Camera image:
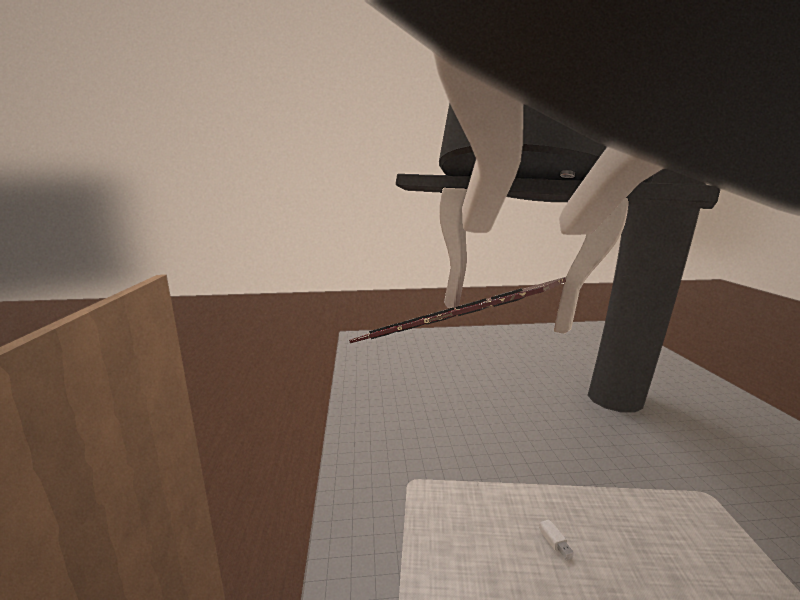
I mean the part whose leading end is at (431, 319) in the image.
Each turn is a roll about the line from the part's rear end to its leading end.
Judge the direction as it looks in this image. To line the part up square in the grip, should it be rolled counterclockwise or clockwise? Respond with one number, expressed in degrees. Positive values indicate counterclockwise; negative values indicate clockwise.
-26
